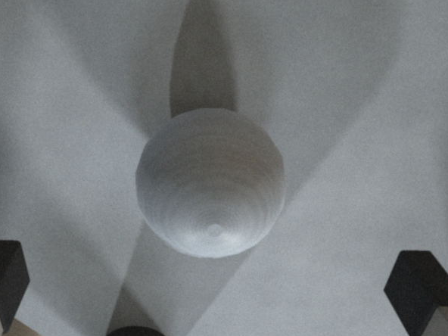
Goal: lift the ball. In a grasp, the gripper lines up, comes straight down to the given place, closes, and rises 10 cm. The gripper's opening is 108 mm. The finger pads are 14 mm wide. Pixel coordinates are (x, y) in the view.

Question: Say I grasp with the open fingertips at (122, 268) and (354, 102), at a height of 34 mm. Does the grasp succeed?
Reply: Yes.
